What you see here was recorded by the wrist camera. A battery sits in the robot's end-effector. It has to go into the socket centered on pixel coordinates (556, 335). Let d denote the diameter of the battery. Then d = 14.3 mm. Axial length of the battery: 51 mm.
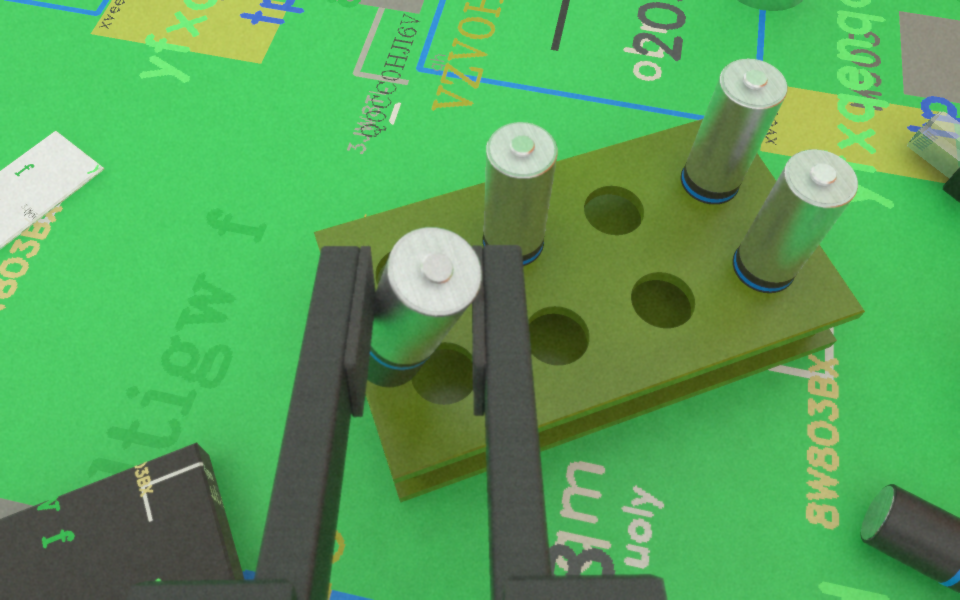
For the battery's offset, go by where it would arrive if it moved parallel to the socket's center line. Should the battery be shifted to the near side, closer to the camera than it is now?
No
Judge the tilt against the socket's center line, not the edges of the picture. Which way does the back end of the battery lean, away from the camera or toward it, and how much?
Toward the camera, 9 degrees.
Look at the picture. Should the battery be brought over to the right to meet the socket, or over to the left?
right
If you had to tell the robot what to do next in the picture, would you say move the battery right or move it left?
I'd say move it right.
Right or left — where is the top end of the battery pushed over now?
It is pushed over to the right.
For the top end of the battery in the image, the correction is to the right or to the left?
left
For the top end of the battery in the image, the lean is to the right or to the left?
right
